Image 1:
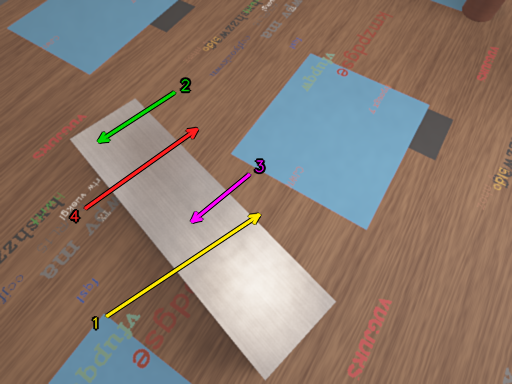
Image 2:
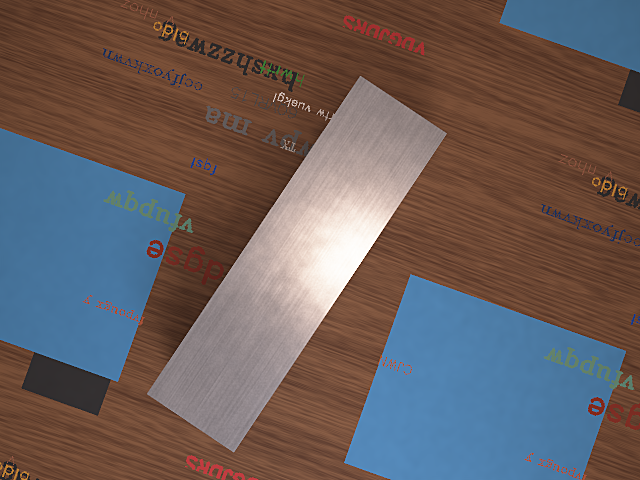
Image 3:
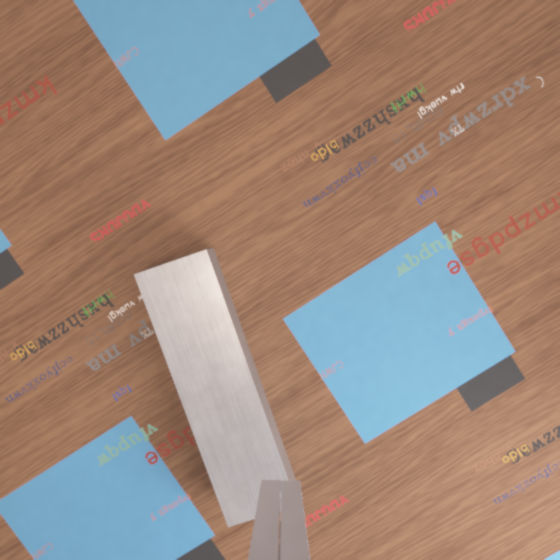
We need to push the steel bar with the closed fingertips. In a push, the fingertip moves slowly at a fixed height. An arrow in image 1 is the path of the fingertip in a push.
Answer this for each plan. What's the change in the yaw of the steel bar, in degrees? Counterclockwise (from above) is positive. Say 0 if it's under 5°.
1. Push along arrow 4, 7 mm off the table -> -41
